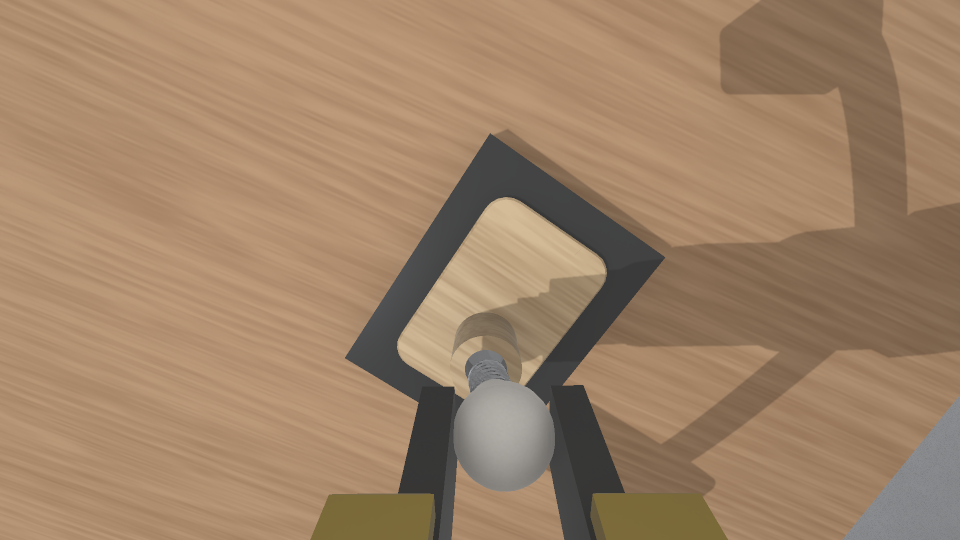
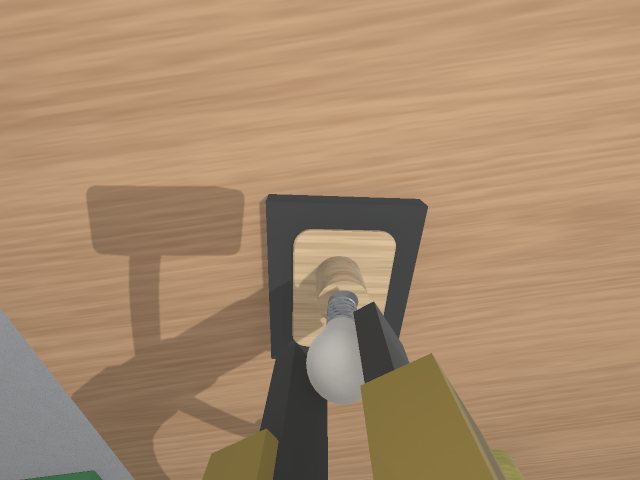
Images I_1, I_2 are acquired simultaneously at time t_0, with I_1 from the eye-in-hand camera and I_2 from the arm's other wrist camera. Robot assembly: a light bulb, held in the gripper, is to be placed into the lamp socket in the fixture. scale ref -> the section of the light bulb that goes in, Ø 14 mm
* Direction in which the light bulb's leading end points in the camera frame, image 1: [-0.11, -0.23, 0.97]
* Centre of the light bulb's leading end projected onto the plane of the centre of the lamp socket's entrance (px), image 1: [487, 371]
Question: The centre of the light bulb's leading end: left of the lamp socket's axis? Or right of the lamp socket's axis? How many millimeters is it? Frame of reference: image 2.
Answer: Left, 0.9 mm
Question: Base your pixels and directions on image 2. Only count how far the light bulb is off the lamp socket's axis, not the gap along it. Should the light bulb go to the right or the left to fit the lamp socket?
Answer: It should go to the right.
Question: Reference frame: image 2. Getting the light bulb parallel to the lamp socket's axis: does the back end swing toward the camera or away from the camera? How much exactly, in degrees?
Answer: Toward, 2°
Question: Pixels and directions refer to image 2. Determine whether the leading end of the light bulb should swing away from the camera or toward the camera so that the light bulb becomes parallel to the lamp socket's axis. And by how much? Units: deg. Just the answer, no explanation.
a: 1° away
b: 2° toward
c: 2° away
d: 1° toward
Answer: c
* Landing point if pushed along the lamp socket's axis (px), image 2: [341, 302]
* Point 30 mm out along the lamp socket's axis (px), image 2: [352, 351]
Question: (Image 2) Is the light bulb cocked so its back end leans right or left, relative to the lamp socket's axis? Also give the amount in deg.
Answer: Left, 7°
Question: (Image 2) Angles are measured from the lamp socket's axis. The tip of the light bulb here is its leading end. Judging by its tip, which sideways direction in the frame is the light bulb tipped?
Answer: Right
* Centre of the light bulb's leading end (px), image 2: [342, 306]
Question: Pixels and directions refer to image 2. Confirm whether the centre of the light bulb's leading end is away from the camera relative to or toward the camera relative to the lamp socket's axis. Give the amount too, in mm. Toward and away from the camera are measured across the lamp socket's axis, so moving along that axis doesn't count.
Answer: Toward, 0.7 mm
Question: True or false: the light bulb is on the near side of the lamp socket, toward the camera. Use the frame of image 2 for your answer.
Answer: True
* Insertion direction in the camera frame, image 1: [0.02, -0.23, 0.97]
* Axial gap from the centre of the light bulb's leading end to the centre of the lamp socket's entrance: 3.5 mm
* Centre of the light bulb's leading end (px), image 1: [487, 376]
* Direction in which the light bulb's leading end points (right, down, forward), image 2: [0.06, -0.49, 0.87]
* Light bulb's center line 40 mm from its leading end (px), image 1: [510, 458]
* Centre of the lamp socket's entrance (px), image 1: [485, 369]
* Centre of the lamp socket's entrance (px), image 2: [343, 302]
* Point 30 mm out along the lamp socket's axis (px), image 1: [486, 421]
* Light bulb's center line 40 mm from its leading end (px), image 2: [342, 386]
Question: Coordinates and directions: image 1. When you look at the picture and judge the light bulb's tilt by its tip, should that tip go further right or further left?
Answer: The tip should go further right.
